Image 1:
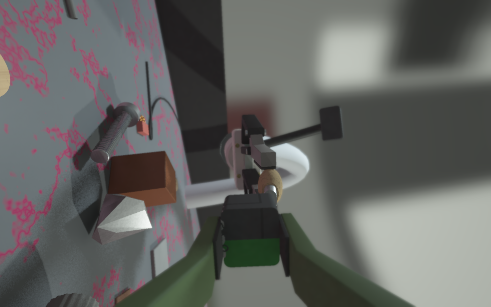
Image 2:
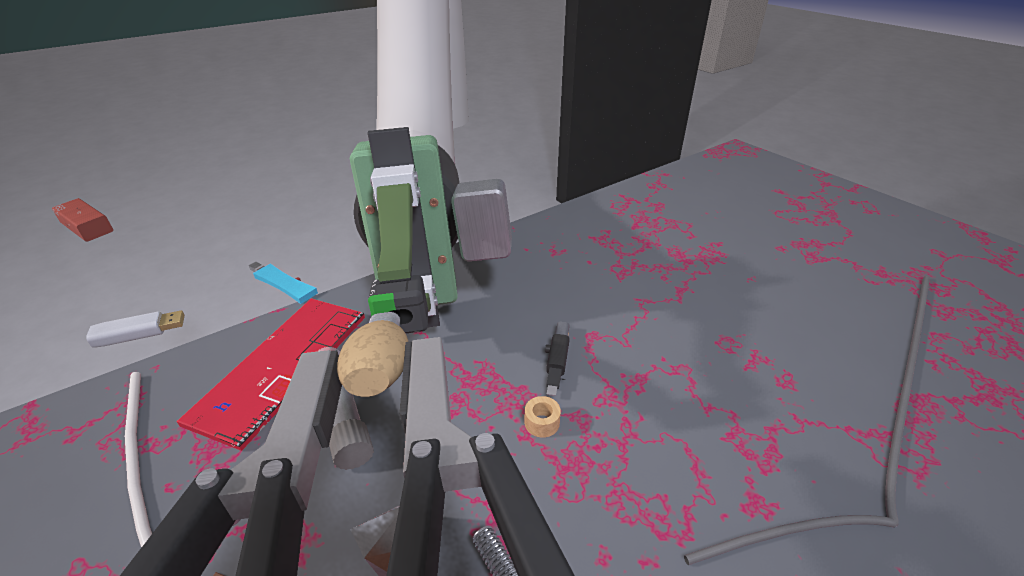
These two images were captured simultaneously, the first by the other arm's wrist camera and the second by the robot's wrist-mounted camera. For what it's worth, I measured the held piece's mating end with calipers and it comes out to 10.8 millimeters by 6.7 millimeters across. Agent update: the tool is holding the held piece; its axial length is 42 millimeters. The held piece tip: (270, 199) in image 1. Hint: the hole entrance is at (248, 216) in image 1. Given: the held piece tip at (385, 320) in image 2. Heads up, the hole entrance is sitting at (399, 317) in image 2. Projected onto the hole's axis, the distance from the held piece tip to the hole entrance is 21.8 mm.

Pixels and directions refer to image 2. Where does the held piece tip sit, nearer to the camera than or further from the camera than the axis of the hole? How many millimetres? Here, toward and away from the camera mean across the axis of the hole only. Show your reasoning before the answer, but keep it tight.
Image 2: leading end at (385, 320), hole at (399, 317)
Image 1: leading end at (270, 199), hole at (248, 216)
Let g be the gap along the axis, d the offset away from image 2's camera, and s the offset to the right in image 2
s ≈ -4.9 mm
In image 2 it looks 1.8 mm out along the axis: 0.51 g + 0.86 d + 0.02 s = 1.8
In image 1 it looks 8.0 mm out along the axis: 0.43 g - 0.27 d + 0.86 s = 8.0
Solving: g = 21.7 mm, d = -10.7 mm
So: 10.7 mm nearer
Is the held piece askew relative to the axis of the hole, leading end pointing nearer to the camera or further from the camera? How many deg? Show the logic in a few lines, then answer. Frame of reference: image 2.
If it were straight, the held piece would be seen about 31° from end-on
It's seen about 26° from end-on
Its tail end leans 31 - 26 = 5° nearer to the camera, so its leading end points further from the camera
So: 5° further
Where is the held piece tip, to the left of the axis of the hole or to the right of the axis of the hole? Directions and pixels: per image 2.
left
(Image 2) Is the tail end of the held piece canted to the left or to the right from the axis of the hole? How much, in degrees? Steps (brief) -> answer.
Leading end at (385, 320)
30 mm back along its center line: (372, 361)
If it were straight, that would be at (377, 370)
The difference has a component of 5.9 px to the left
At about 3.35 px/mm, that's 5.9 / 3.35 = 1.8 mm
Its tail end leans asin(1.8 / 30) = 3° that way, so its leading end points to the right
So: 3° left
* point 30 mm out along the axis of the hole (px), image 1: (247, 192)
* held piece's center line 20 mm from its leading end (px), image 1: (270, 188)
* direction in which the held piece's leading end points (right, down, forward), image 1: [-0.11, 0.14, -0.98]
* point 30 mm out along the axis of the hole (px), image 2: (394, 359)
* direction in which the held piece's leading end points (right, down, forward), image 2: [-0.09, -0.36, 0.93]
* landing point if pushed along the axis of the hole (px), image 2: (389, 292)
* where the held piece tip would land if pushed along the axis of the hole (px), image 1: (276, 219)
